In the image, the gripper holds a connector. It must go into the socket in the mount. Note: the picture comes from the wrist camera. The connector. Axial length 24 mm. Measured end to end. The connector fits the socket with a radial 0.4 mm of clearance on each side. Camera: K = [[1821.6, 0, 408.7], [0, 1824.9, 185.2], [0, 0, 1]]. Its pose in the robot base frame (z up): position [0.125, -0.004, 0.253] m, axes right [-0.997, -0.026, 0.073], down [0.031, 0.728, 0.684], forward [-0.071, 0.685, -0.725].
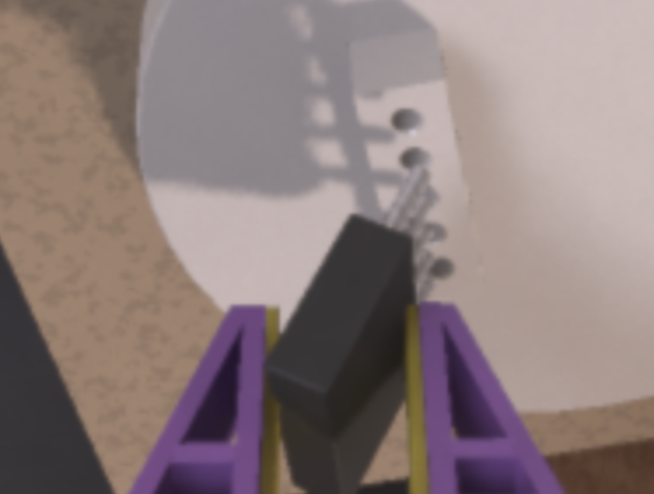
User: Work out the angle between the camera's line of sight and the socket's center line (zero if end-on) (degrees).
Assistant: 44

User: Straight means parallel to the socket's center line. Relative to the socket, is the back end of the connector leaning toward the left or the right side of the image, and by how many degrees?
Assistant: Toward the left side, 31 degrees

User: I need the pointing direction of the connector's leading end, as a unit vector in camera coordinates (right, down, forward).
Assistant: [0.44, -0.77, 0.46]

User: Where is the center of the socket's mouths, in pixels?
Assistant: [422, 198]

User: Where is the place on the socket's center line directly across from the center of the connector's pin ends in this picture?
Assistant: [426, 230]

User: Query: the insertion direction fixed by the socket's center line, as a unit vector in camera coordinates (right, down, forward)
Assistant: [-0.07, -0.68, 0.73]

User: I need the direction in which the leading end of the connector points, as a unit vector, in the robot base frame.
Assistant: [-0.49, -0.26, -0.83]

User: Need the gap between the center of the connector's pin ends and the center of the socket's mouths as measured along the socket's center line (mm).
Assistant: 4.4

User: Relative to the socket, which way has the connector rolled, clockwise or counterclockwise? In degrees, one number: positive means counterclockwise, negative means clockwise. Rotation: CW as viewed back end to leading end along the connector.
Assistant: -10

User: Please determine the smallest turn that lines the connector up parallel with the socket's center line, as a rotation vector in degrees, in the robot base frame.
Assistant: [16, -30, 0]

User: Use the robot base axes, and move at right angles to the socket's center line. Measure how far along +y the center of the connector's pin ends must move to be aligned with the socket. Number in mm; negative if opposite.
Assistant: 0.3

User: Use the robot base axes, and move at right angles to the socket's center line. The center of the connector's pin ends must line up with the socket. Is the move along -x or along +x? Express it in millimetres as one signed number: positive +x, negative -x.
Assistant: -0.1

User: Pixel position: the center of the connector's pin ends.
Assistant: [425, 228]

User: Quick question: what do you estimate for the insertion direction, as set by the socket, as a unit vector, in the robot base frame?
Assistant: [0.00, 0.00, -1.00]

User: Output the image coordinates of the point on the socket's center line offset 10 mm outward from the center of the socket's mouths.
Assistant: [431, 272]

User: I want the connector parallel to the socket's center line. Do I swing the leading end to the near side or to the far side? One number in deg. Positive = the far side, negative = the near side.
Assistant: 14
